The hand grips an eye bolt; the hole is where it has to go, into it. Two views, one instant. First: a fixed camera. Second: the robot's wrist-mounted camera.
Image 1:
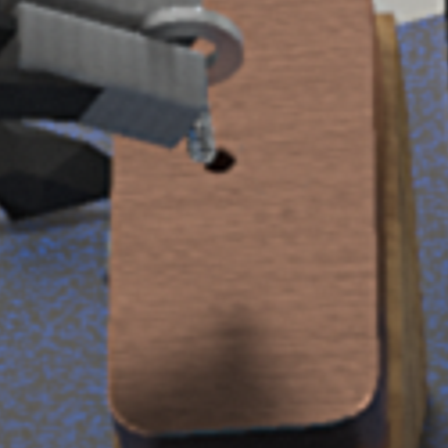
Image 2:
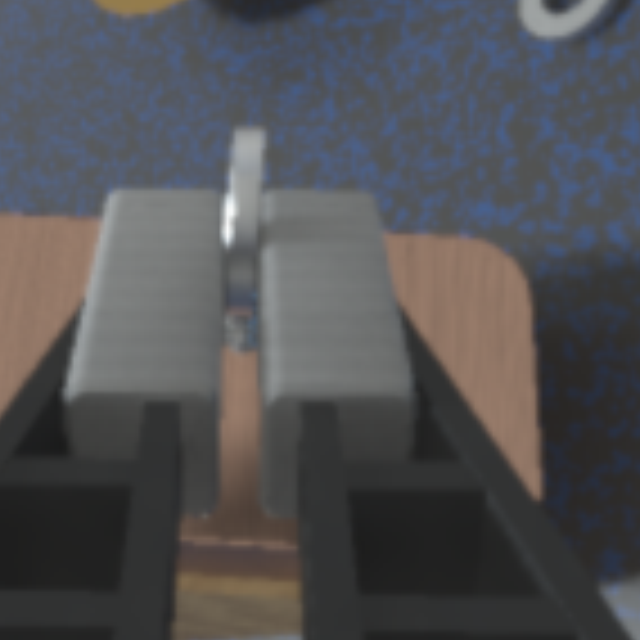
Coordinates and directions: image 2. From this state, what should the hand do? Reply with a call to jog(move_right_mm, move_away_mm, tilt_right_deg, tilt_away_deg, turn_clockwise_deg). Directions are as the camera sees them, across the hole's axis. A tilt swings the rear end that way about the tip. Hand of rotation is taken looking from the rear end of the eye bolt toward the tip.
jog(-13.1, 3.5, -2, -2, 0)
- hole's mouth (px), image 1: [219, 160]
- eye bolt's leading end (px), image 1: [201, 151]
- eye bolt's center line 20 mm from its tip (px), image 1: [189, 67]
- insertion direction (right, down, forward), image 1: [0.13, 0.60, 0.79]
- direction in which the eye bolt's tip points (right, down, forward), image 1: [0.09, 0.58, 0.81]
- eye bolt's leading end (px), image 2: [243, 336]
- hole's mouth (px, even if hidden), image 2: [130, 395]
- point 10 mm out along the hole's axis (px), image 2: [120, 365]
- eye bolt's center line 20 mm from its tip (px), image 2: [244, 245]
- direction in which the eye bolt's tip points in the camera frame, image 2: [0.00, 0.54, 0.84]
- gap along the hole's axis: 20 mm
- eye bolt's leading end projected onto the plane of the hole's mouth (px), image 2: [247, 401]
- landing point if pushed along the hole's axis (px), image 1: [219, 236]
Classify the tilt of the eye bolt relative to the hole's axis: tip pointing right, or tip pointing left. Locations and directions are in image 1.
left
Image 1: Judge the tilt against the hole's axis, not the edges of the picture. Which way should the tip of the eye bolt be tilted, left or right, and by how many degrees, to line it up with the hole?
Right, 2.0 degrees
